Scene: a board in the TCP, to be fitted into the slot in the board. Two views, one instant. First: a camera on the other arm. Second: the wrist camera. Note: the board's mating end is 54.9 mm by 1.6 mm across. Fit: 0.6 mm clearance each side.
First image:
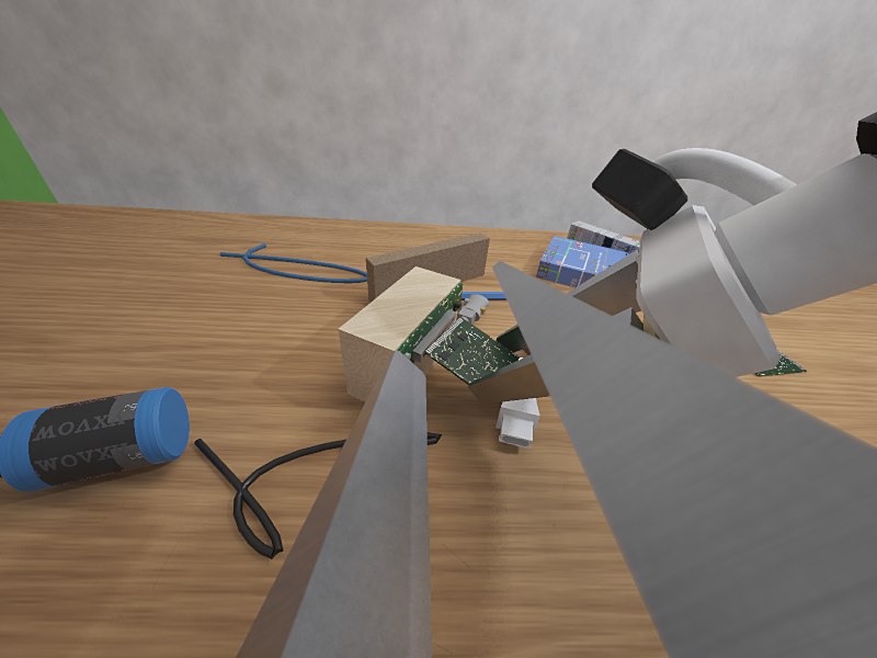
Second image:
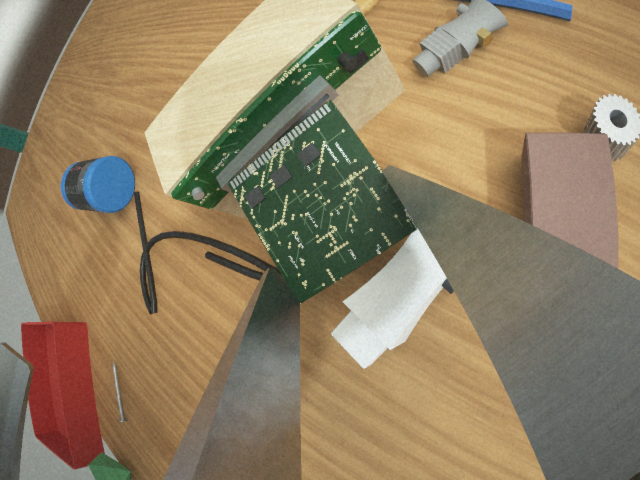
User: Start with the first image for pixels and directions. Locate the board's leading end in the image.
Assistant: (443, 333)

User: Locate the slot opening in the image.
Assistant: (439, 335)

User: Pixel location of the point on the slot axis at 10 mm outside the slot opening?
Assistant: (451, 339)

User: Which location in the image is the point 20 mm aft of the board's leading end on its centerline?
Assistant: (464, 348)

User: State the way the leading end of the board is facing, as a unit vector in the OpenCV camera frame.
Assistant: [-0.80, -0.56, 0.22]

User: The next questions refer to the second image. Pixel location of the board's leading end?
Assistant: (276, 142)

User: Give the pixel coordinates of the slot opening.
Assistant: (278, 141)

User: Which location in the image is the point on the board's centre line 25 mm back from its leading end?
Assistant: (309, 193)

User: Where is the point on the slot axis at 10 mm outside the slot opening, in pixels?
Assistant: (289, 157)

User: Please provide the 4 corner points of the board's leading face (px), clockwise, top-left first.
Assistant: (228, 182), (328, 100), (329, 101), (230, 182)

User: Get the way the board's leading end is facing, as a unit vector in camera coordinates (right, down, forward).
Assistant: [-0.53, -0.84, 0.12]

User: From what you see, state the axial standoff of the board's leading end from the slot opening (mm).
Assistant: 3 mm

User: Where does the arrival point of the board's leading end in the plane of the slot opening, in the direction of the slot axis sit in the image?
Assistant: (273, 138)

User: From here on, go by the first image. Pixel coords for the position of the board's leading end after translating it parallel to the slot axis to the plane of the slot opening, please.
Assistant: (440, 332)

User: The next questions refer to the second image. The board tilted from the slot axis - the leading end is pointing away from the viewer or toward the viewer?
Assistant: toward

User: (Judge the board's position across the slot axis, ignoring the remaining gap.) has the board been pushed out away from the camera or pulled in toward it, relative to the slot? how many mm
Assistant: pulled in toward the camera, 3 mm

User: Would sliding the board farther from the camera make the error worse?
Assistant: No
